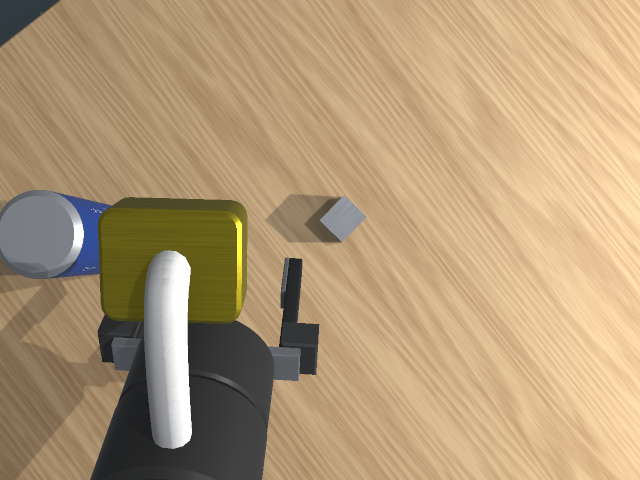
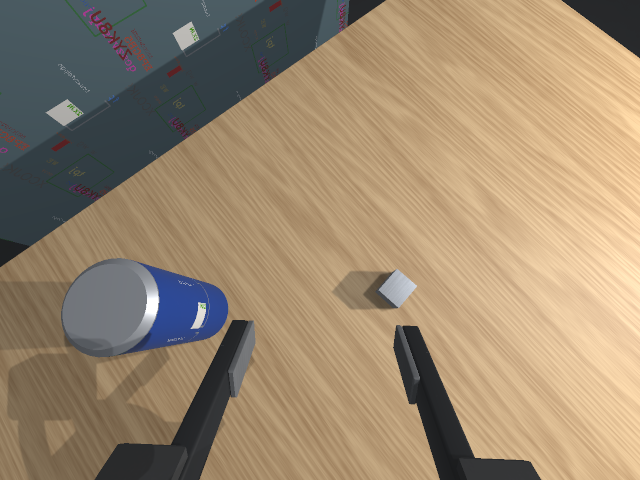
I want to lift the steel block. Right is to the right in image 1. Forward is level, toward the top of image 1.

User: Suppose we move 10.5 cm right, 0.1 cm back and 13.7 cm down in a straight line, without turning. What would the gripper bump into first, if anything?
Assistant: Nothing
